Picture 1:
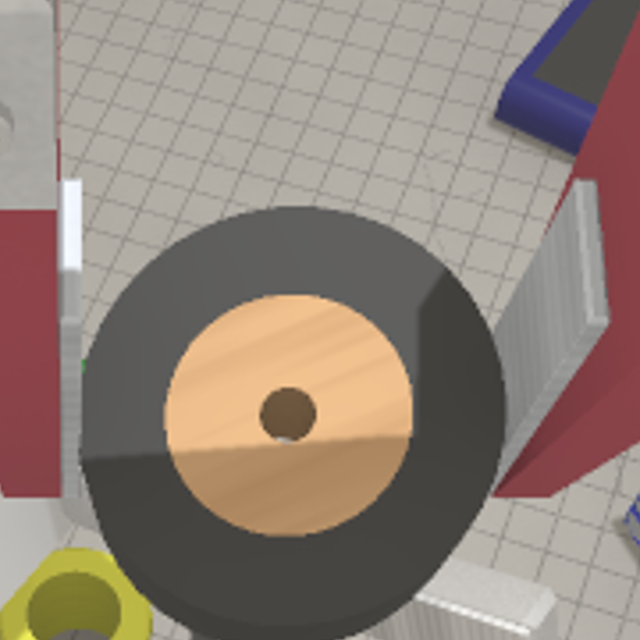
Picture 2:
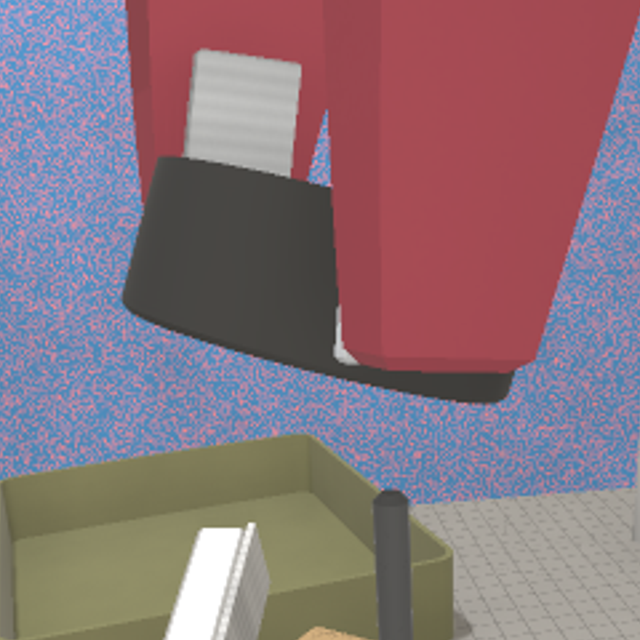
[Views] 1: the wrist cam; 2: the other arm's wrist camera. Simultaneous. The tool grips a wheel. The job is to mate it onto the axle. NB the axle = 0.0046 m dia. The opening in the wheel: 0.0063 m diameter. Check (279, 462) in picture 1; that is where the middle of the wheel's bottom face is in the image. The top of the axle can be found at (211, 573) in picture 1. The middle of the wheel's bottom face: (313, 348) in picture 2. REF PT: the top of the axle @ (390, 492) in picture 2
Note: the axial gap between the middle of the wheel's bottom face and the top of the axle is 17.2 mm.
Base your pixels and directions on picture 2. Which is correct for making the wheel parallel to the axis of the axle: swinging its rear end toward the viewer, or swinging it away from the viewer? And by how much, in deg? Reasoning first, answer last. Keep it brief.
If it were straight, the wheel would be seen about 79° from end-on
It's seen about 84° from end-on
Its rear end leans 84 - 79 = 5° away from the viewer, so its leading end points toward the viewer
=> 5° toward
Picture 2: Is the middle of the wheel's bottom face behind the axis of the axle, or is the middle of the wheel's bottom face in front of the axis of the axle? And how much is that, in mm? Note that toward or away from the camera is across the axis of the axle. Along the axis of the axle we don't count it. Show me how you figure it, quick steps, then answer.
Picture 2: leading end at (313, 348), axle at (390, 492)
Picture 1: leading end at (279, 462), axle at (211, 573)
Let g be the gap along the axis, d the offset away from picture 2's camera, and s the offset to the right in picture 2
s ≈ -8.6 mm
In picture 2 it looks 17.5 mm out along the axis: 0.94 g + 0.33 d + 0.01 s = 17.5
In picture 1 it looks 7.1 mm across the axis (right is positive): 0.94 d - 0.35 s = 7.1
Solving: g = 17.2 mm, d = 4.4 mm
=> 4.4 mm behind
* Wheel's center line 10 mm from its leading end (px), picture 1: (283, 436)
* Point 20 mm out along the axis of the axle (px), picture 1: (219, 490)
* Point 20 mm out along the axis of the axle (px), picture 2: (386, 329)
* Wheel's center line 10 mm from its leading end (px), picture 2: (335, 268)
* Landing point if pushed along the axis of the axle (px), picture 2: (320, 483)
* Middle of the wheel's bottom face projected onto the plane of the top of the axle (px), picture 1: (266, 536)
